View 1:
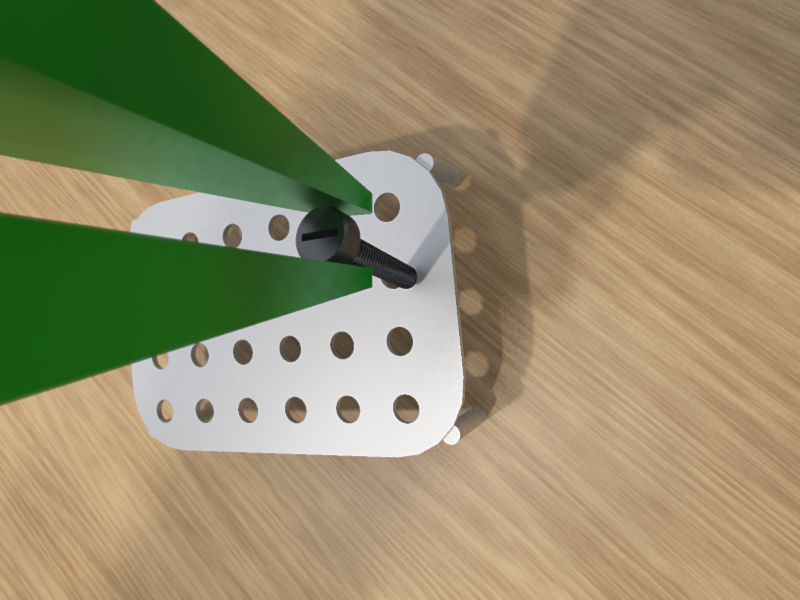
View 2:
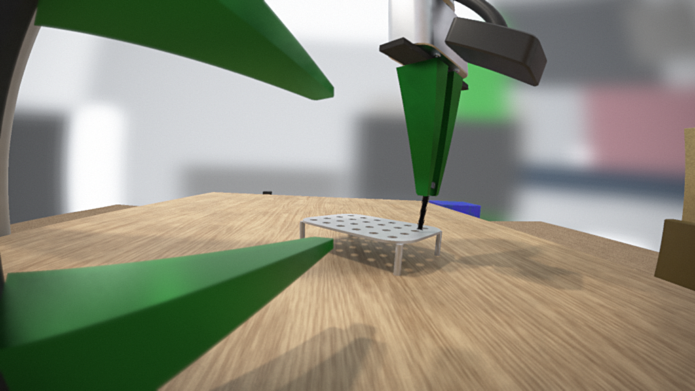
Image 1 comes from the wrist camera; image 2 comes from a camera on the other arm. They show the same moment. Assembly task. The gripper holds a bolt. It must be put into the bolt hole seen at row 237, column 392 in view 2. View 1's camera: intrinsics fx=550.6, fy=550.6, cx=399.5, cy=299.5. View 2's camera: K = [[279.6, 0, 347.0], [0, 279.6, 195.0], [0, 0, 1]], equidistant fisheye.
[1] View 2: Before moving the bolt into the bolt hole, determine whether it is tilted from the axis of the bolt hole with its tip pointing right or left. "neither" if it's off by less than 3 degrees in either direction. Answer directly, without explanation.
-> left
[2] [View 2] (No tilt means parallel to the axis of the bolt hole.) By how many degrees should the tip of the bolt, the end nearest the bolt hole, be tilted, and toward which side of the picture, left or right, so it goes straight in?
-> 7° to the right
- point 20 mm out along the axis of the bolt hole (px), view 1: [367, 427]
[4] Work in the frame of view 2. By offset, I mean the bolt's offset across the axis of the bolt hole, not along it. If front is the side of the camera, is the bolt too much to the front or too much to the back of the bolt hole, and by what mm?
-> Too much to the back, 26.0 mm.
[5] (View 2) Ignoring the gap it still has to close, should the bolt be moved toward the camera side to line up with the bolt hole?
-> Yes
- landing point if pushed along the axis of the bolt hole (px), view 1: [410, 277]
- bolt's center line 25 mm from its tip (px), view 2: [425, 198]
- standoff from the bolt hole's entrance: 1.9 mm
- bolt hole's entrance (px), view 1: [406, 409]
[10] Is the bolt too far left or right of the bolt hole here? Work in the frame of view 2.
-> right
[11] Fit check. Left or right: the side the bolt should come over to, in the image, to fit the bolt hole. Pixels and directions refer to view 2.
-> Left
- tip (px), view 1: [407, 277]
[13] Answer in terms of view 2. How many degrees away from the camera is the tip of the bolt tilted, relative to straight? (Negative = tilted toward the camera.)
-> -8°
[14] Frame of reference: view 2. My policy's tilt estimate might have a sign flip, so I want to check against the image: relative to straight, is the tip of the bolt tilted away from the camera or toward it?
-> The tip is tilted toward the camera.
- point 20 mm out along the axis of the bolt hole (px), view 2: [394, 209]
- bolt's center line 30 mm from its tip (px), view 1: [345, 247]
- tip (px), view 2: [419, 229]
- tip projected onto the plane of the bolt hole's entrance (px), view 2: [419, 232]
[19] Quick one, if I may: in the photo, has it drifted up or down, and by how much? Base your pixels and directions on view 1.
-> Up, 31.5 mm
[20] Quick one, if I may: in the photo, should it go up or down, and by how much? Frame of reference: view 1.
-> Down, 31.5 mm
